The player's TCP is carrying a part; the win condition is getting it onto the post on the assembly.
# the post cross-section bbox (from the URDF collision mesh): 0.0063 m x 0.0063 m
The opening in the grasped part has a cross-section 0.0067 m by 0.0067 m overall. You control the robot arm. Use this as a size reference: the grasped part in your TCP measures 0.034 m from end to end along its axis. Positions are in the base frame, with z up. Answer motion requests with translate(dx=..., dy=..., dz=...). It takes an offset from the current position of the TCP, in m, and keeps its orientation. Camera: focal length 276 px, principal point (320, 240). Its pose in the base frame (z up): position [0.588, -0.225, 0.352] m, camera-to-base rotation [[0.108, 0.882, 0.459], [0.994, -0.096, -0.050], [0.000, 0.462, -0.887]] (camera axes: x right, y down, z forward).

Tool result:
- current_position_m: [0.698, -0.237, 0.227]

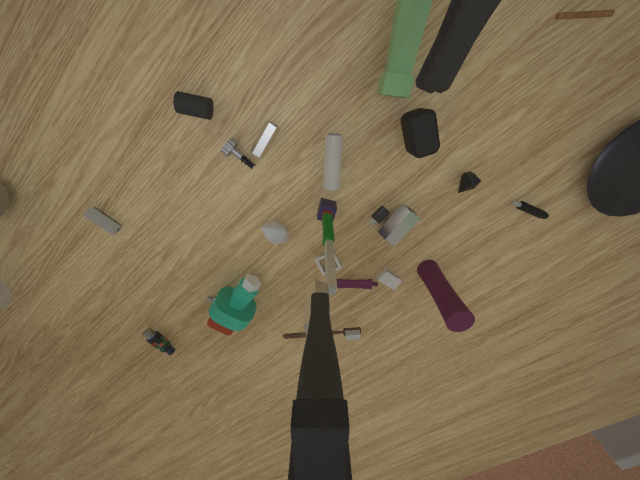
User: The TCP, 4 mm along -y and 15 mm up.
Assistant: translate(dx=0.000, dy=-0.004, dz=0.015)
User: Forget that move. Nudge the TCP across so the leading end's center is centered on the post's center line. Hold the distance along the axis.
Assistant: translate(dx=0.003, dy=0.009, dz=0.000)
